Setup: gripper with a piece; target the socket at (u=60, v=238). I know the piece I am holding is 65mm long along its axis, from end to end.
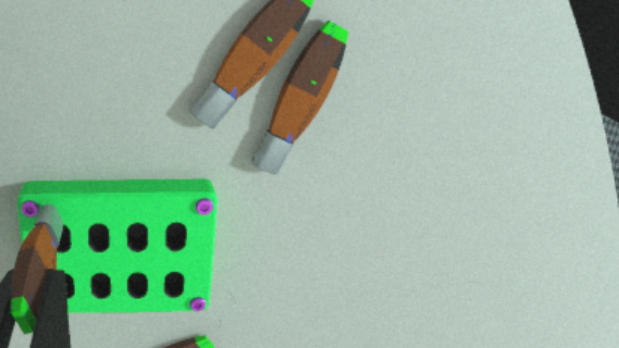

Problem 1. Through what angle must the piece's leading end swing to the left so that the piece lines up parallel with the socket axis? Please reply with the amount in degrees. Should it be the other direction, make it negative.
2
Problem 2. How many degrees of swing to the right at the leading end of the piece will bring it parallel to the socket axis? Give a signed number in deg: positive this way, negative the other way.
-2
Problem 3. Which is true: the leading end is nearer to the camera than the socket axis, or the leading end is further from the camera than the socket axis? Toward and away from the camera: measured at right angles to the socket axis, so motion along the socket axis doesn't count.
Nearer
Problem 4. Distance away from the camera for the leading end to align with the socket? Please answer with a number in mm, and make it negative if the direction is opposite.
10.8
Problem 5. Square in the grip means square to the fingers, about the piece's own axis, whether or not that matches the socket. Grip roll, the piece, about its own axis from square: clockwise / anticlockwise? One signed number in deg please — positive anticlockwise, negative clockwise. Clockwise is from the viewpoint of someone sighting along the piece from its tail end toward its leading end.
19
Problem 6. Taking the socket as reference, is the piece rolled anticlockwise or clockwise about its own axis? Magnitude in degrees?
Anticlockwise, 19°
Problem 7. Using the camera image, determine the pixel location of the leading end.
(51, 217)
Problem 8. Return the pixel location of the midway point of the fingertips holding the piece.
(38, 274)
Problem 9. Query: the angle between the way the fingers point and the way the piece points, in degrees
0°
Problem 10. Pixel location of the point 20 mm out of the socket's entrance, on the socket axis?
(55, 265)
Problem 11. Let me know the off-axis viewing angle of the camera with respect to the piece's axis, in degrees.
30°
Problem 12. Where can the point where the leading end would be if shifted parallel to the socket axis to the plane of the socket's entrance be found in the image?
(52, 213)
